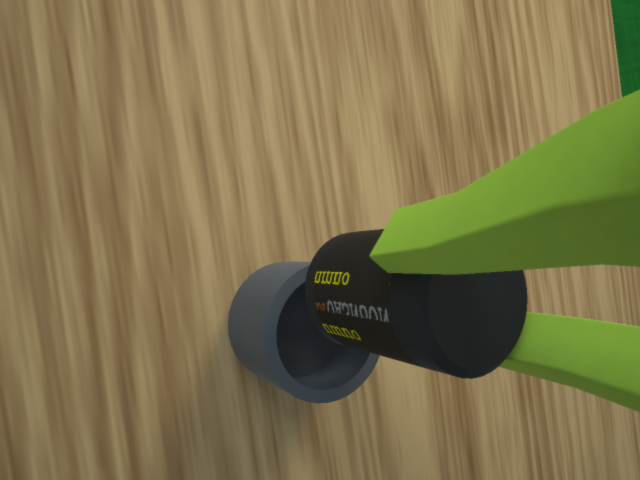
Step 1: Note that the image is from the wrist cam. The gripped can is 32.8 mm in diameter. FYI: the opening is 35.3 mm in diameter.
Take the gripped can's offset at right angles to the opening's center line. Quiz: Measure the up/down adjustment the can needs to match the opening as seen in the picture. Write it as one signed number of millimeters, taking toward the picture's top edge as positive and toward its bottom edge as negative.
-14 mm
